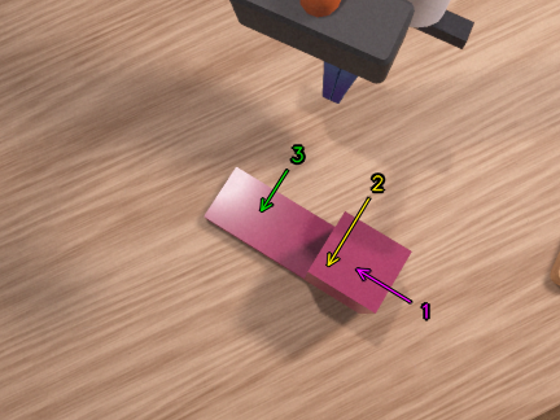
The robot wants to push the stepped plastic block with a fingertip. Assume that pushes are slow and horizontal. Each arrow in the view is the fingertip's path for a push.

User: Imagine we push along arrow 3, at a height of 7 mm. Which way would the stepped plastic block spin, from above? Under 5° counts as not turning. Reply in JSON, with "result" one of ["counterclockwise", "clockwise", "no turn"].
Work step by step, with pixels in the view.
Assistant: The push goes from [287, 170] to [261, 210].
In the view, it goes mostly down.
The center of mass is at [333, 256].
The push's line passes left of the center of mass.
Pushing down, left of the center of mass, turns it counterclockwise.
Answer: {"result": "counterclockwise"}
